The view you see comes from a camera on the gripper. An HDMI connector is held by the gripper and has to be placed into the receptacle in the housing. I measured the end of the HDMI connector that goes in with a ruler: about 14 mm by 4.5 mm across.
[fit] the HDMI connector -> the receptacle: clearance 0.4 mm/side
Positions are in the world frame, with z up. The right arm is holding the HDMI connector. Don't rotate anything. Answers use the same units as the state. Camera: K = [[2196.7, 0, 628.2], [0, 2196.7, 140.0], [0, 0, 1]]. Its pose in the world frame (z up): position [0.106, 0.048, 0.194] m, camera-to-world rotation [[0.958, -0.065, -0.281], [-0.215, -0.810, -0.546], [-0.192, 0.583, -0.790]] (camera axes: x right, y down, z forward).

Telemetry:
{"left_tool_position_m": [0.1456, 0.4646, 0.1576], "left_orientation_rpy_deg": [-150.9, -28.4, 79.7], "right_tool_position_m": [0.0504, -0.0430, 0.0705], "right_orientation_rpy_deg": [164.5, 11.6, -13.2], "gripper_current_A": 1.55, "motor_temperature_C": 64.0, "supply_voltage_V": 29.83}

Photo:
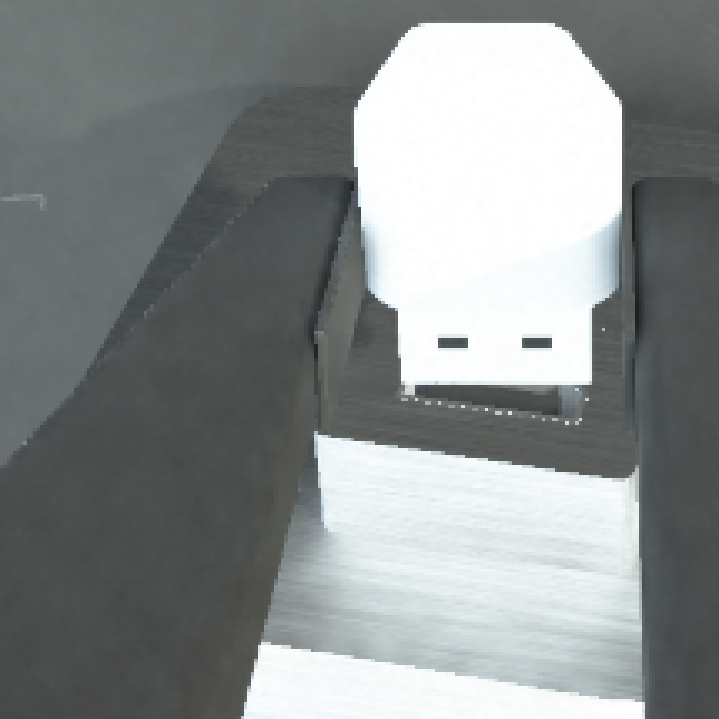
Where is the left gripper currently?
[0.1456, 0.4646, 0.1576]
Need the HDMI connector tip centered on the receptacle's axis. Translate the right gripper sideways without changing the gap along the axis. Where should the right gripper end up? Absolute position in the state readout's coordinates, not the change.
[0.0467, -0.0421, 0.0574]
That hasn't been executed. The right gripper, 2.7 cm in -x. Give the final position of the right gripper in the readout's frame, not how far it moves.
[0.0234, -0.0430, 0.0705]
